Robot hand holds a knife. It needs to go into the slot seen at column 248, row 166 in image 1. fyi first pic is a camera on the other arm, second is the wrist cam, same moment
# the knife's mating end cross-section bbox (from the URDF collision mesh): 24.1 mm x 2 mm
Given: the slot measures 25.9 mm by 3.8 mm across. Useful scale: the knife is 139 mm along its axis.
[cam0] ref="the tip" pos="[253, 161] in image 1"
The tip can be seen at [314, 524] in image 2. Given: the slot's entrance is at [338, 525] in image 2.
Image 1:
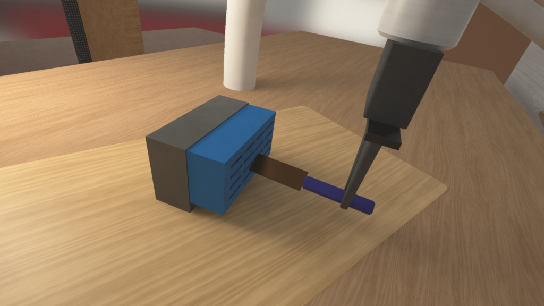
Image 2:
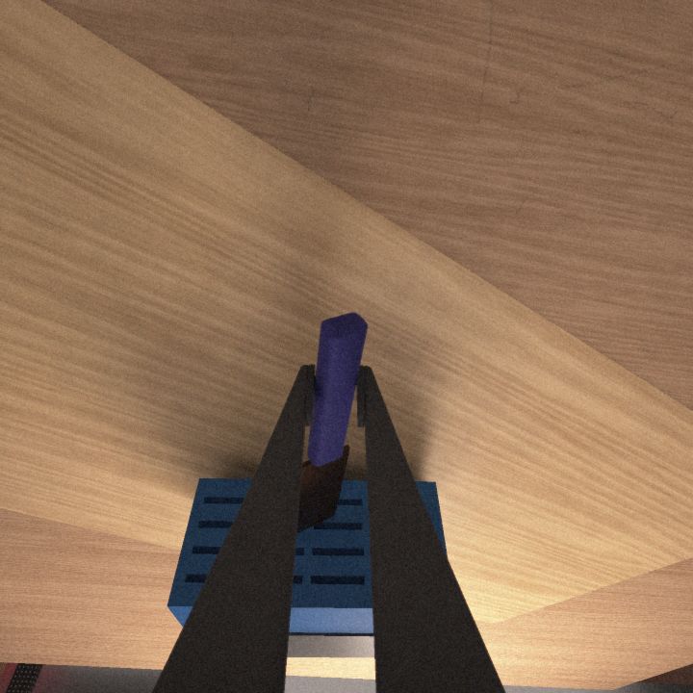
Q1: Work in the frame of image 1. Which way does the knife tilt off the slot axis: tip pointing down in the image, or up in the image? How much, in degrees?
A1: up, 3 degrees
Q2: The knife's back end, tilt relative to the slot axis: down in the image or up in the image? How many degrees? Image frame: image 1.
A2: down, 3 degrees
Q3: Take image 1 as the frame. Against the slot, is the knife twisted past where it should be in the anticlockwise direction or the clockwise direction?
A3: anticlockwise
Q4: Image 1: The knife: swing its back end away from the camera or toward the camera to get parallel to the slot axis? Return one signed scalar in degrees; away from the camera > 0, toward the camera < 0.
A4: 4
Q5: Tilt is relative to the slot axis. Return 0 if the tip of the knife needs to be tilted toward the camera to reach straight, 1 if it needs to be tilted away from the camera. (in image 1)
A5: 0
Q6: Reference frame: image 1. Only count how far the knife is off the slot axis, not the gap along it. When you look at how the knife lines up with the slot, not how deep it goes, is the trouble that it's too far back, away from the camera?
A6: Yes
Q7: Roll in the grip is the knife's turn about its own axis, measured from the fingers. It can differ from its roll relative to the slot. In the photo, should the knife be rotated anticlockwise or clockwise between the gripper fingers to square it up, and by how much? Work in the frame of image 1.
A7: It should be rotated 29° clockwise between the fingers.
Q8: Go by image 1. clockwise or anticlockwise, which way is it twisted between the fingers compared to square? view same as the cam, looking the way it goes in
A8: anticlockwise
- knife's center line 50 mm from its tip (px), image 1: [292, 176]
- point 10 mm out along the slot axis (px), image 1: [256, 169]
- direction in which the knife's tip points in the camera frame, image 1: [-0.89, -0.33, 0.31]
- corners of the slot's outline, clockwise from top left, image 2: [313, 522], [363, 522], [363, 529], [313, 529]
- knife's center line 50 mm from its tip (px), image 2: [321, 473]
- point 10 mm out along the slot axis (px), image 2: [338, 517]
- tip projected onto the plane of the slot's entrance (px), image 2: [314, 525]
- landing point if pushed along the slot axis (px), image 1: [252, 161]
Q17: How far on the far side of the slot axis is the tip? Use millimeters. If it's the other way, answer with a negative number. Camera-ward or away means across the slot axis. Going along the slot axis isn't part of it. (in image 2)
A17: 1
